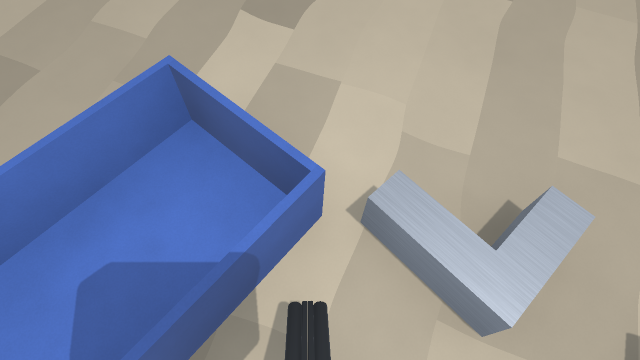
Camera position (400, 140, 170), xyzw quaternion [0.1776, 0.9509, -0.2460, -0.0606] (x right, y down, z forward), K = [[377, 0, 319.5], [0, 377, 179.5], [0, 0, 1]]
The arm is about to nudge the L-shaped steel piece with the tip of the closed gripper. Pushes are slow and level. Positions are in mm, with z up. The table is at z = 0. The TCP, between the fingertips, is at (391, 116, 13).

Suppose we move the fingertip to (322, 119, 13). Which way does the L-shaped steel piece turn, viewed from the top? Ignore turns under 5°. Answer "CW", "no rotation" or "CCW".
no rotation

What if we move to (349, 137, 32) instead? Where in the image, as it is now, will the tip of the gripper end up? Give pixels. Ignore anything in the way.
(439, 320)
